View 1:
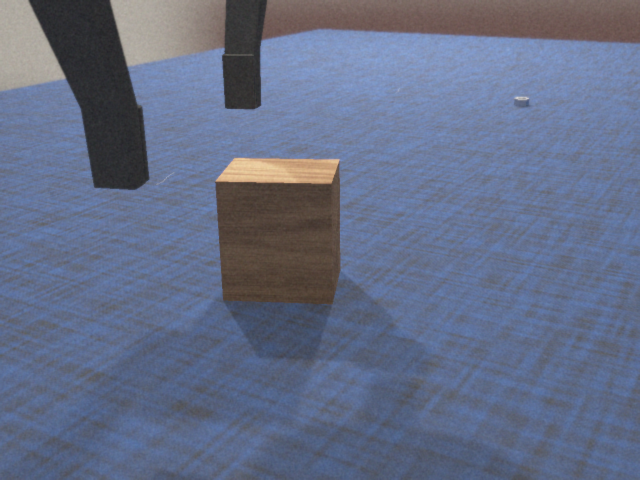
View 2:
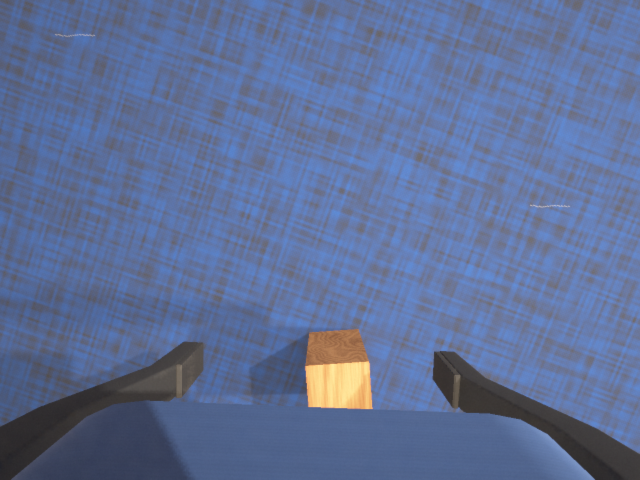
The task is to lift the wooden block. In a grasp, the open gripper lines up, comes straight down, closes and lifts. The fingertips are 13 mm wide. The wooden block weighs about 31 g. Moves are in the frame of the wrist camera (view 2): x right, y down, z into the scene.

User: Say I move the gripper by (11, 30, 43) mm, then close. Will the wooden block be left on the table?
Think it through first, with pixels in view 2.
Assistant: Open fingertips: (250, 379) and (423, 386)
Their height above the table: 16 mm
Way in: clear.
The fingers overlap it by 28 mm from their tips.
Width at the pads: 31 mm
Once gripped, the pads press on it about 5° from head-on.
Weight: about 31 g
Center of mass: (337, 379), 5 mm horizontally from the middle of where it's gripped
The pads can hold that.
Answer: No.
